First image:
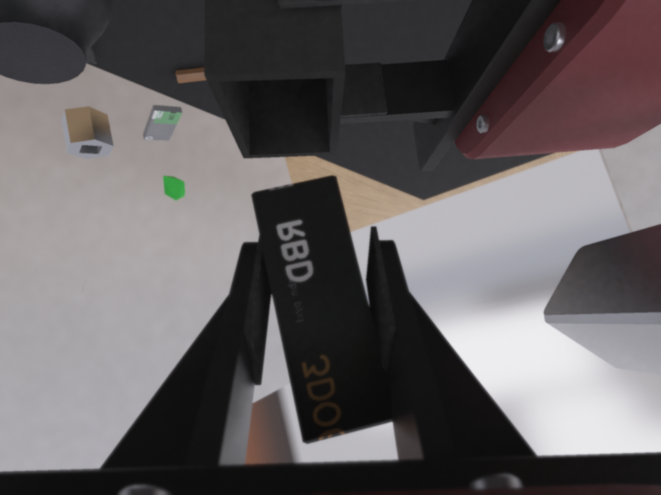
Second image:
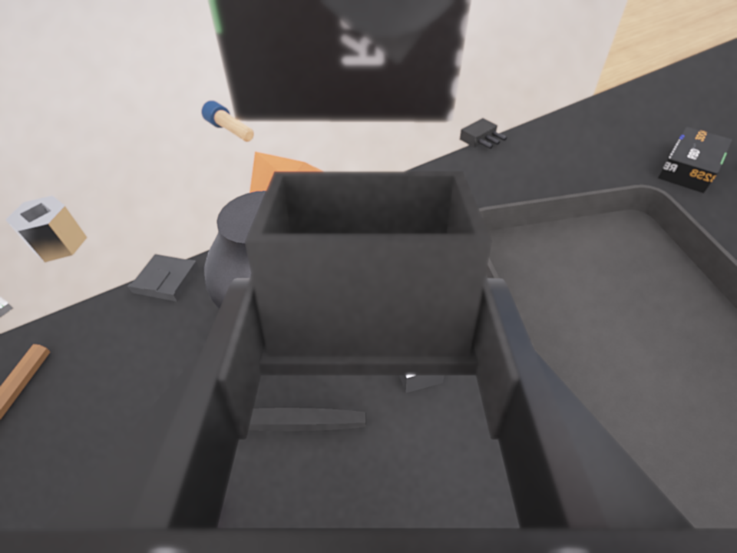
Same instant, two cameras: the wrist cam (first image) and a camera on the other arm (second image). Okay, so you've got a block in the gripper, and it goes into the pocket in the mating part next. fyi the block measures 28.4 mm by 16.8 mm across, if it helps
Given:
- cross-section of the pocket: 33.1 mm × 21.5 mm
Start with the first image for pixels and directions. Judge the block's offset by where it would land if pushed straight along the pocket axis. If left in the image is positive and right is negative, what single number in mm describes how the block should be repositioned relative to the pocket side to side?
+2.3 mm
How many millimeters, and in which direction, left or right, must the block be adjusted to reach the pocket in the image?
2.3 mm, left
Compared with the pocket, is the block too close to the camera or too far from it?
Too far
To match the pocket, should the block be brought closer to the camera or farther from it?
Closer
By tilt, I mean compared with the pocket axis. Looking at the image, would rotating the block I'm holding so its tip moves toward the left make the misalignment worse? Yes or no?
Yes
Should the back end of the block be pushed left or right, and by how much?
Left, 10°
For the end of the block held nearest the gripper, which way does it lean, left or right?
right
